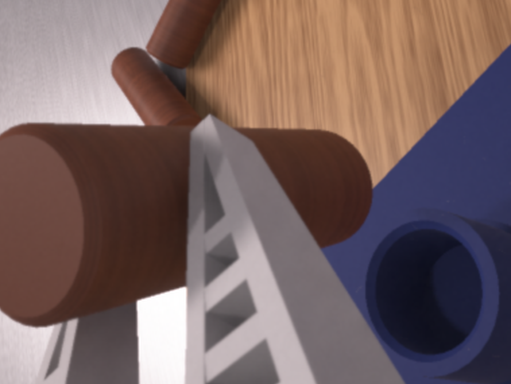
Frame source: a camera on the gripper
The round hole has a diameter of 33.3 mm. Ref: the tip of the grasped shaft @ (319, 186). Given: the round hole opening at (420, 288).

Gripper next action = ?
Swing the grasped shaft's rear end 12 degrees up in the image and 20 degrees away from the camera, pivoting on its tip. Shift the grasped shaft 18.4 mm down in the image and 3.3 mm toward the camera. Then guide it straight in.
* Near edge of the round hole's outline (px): (476, 306)
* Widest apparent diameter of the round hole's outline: 126 px
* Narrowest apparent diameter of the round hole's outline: 107 px
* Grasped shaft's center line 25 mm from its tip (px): (269, 193)
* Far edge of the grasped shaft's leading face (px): (274, 180)
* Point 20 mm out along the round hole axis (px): (372, 277)
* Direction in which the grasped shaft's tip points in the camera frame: [0.62, 0.06, 0.78]
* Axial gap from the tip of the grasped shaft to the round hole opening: 42.2 mm
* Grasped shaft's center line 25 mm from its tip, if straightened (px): (243, 163)
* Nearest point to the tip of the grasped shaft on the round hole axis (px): (311, 263)
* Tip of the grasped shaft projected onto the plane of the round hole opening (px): (424, 219)
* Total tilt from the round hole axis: 24 degrees
